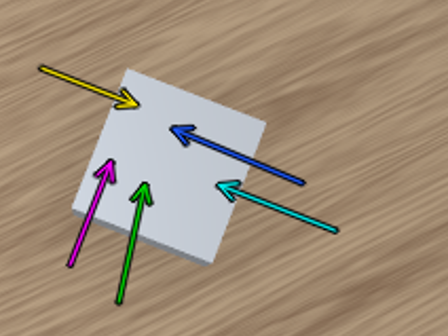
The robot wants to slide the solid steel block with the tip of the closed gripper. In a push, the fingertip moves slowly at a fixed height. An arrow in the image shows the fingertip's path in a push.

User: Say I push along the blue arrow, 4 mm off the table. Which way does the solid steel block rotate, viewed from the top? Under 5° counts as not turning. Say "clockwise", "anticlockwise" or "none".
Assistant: anticlockwise
